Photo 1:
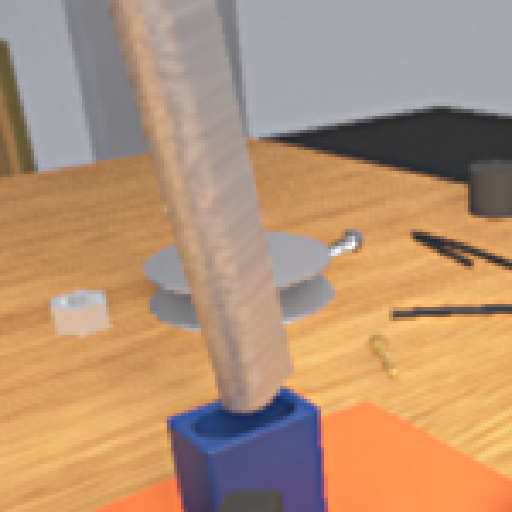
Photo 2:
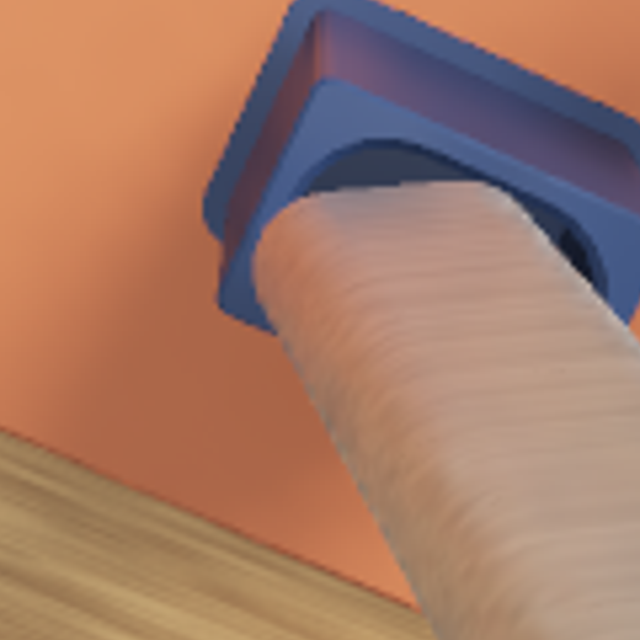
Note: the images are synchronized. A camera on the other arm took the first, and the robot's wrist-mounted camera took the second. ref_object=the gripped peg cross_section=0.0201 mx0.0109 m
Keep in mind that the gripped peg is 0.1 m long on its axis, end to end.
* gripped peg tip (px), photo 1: [258, 384]
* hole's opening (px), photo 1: [243, 413]
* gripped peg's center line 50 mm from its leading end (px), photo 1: [199, 146]
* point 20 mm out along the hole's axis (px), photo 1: [232, 325]
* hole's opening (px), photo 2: [442, 271]
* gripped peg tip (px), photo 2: [394, 262]
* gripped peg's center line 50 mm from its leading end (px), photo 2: [553, 490]
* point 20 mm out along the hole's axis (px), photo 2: [453, 342]
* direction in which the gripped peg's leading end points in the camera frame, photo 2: [-0.16, -0.33, 0.93]
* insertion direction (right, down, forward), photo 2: [0.00, -0.31, 0.95]
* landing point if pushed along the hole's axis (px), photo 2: [392, 243]
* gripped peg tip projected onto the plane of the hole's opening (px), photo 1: [261, 407]
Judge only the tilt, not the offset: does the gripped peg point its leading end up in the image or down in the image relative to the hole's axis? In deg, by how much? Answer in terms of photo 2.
up, 1°
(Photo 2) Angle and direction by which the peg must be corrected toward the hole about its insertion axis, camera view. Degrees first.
28° clockwise
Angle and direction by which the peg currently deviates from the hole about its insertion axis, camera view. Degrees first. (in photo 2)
28° counterclockwise
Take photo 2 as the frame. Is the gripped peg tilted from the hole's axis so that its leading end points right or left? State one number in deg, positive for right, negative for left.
-9
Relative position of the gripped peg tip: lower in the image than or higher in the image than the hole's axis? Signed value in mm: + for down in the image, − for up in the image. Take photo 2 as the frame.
-2.0
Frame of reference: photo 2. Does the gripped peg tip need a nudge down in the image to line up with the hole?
yes
